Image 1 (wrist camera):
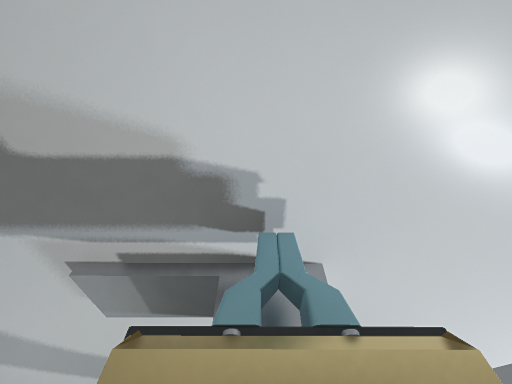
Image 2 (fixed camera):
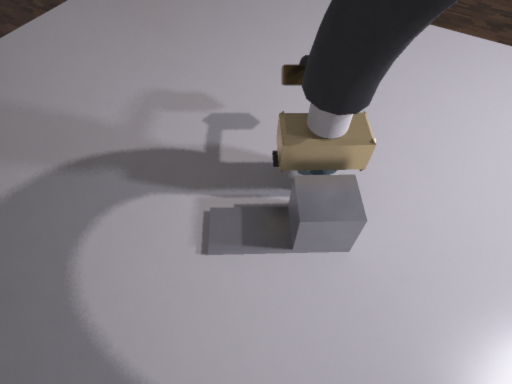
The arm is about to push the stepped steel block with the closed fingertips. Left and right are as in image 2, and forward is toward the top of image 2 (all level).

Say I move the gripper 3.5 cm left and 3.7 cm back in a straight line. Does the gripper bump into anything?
Yes.
